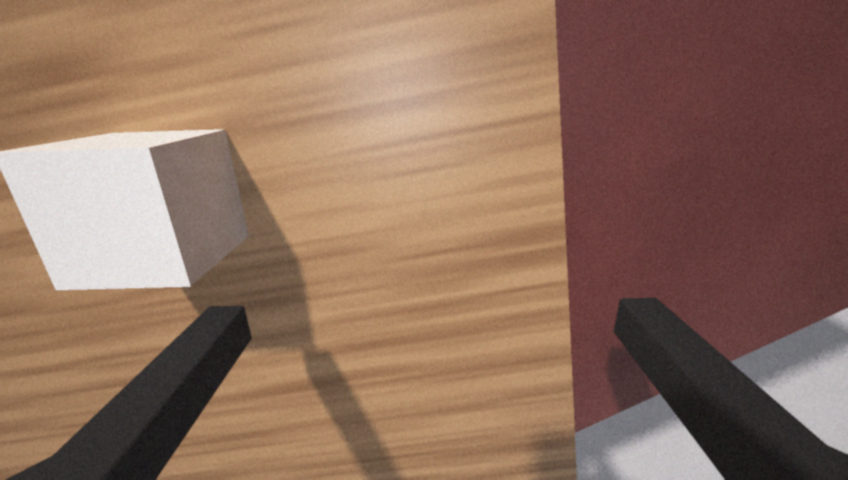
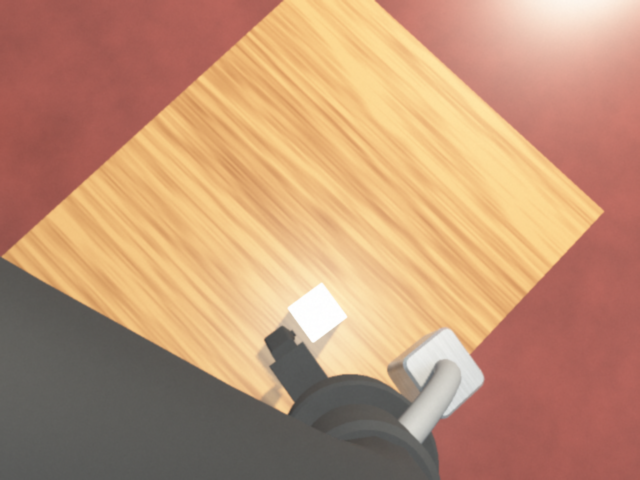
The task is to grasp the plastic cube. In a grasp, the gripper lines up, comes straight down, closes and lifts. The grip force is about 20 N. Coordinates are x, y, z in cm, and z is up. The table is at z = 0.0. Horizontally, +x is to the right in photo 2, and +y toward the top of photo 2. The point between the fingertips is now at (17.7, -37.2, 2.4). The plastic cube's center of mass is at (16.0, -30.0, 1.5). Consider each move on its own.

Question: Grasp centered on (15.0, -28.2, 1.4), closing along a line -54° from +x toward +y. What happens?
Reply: It's held firmly, and lifts cleanly.

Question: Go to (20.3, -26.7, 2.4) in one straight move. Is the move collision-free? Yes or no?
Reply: No

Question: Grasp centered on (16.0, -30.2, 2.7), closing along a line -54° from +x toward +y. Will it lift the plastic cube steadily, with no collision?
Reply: Yes.

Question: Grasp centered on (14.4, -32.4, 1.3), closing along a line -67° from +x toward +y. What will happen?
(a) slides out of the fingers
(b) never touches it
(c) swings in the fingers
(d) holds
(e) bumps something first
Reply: b

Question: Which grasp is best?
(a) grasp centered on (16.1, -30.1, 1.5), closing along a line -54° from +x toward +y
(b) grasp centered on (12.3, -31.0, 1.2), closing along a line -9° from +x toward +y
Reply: (a)

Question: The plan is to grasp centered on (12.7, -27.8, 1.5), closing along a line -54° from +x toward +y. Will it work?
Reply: No
